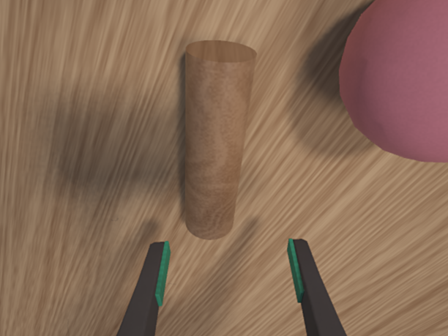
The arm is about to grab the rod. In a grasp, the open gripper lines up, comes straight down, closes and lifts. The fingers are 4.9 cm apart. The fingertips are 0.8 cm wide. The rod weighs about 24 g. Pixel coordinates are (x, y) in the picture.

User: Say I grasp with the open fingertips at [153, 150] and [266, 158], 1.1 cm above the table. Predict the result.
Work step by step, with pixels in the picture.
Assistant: Way in: clear.
The fingers overlap it by 1.3 cm from their tips.
Width at the pads: 2.4 cm
Once gripped, the pads press on it head-on.
Weight: about 24 g
Center of mass: [214, 152], 0.2 cm horizontally from the middle of where it's gripped
The pads can hold that.
Answer: It's held firmly, and lifts cleanly.
